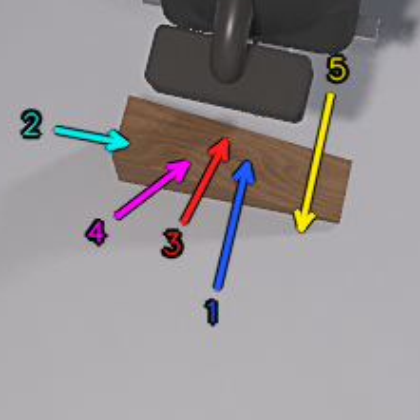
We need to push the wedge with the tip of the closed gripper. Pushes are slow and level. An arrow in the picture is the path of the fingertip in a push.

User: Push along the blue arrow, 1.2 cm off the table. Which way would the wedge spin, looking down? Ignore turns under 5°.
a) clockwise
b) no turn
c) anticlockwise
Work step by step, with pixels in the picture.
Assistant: The push goes from [217, 287] to [246, 164].
In the picture, it goes mostly up.
The center of mass is at [204, 157].
The push's line passes right of the center of mass.
Pushing up, right of the center of mass, turns it counterclockwise.
Answer: c
